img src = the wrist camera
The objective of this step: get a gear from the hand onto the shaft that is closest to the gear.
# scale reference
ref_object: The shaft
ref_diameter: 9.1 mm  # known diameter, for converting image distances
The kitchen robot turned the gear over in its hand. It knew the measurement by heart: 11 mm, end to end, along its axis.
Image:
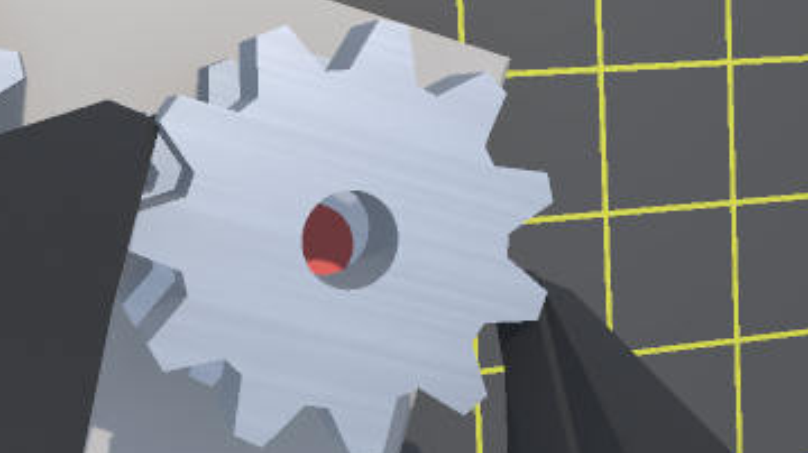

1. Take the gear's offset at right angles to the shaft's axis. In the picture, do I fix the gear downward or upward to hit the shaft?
Fix it downward in the picture.
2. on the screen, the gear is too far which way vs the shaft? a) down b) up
b
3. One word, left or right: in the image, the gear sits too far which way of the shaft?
right
